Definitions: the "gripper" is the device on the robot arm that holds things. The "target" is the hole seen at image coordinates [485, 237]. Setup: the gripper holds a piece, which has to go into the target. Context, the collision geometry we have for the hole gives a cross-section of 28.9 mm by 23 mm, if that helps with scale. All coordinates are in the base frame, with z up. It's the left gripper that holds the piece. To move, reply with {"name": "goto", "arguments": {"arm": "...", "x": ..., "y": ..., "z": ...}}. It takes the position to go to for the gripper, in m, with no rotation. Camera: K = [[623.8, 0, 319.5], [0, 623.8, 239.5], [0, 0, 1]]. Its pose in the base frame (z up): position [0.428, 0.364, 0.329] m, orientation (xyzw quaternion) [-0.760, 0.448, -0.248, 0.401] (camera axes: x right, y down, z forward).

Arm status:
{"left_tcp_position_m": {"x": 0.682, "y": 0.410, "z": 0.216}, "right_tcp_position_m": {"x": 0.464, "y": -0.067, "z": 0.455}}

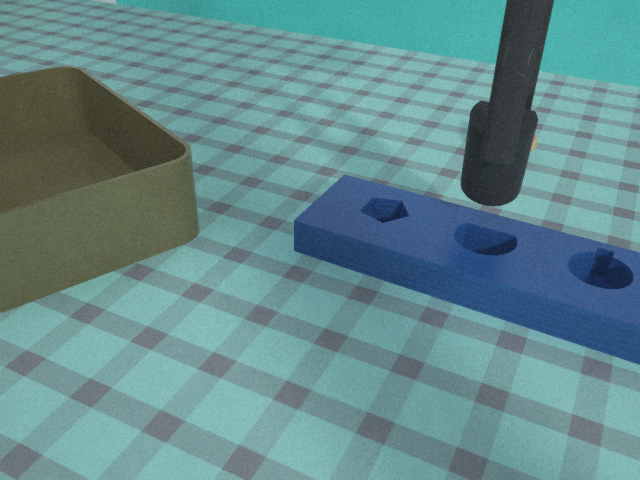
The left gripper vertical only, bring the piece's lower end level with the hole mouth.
{"name": "goto", "arguments": {"arm": "left", "x": 0.682, "y": 0.410, "z": 0.197}}
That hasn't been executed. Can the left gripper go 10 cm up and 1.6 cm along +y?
{"name": "goto", "arguments": {"arm": "left", "x": 0.682, "y": 0.426, "z": 0.316}}
